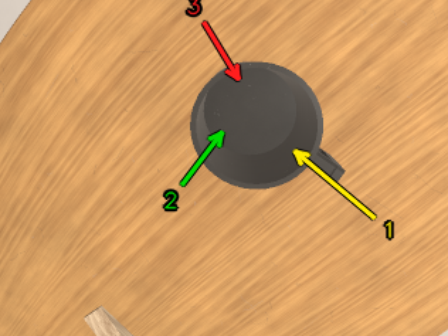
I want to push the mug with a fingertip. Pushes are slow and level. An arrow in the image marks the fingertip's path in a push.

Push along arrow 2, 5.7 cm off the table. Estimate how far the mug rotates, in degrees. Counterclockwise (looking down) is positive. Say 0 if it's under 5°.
-18
